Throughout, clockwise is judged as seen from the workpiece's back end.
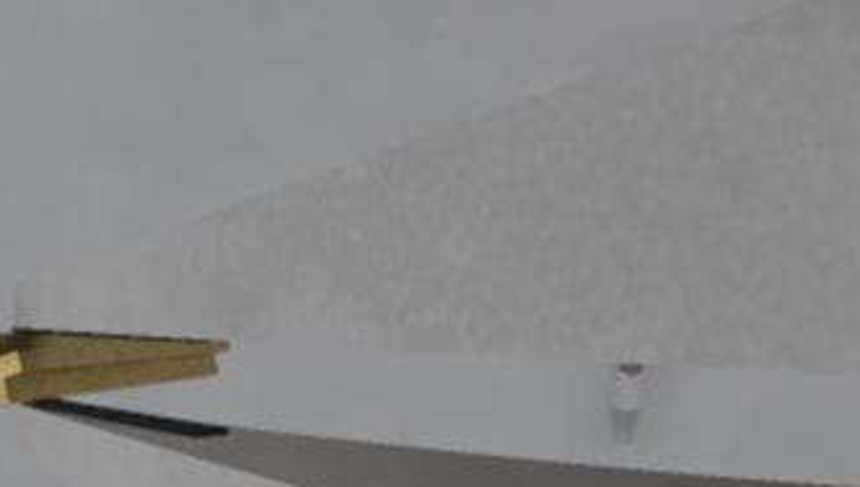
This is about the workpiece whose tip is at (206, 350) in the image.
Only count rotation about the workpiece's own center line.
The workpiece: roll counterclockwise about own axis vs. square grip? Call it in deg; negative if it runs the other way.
17
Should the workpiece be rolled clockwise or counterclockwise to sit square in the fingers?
clockwise
